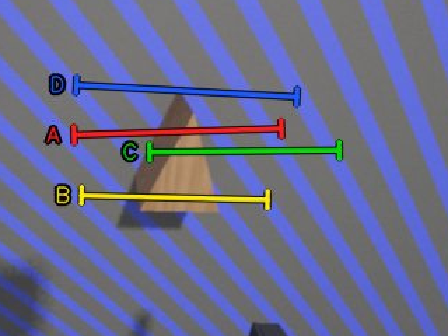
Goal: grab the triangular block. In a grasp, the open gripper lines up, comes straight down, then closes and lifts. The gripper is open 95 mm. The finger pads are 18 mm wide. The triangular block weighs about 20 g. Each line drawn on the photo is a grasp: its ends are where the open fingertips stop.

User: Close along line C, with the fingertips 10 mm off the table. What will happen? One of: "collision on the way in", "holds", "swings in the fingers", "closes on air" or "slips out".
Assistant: collision on the way in
